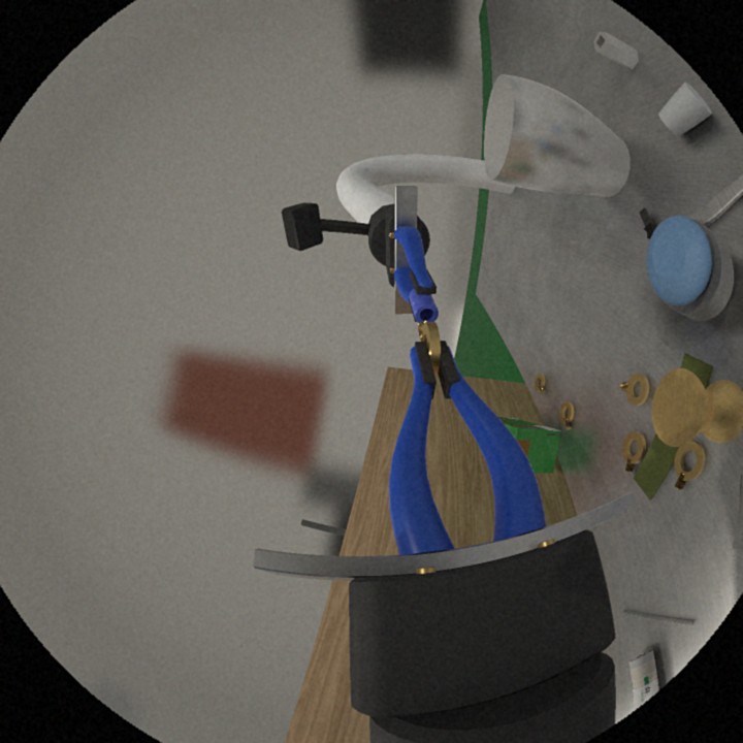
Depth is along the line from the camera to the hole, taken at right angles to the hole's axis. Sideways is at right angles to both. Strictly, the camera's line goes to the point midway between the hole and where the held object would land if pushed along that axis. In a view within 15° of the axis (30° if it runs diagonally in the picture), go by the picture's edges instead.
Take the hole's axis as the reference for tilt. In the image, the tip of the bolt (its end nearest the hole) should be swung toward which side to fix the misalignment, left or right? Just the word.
left
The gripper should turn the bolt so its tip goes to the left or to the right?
So the tip goes to the left.
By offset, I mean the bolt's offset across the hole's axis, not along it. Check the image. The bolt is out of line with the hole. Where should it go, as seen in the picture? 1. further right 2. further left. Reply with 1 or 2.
1
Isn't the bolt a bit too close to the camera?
No
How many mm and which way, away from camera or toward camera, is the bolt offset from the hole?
4.8 mm away from the camera.
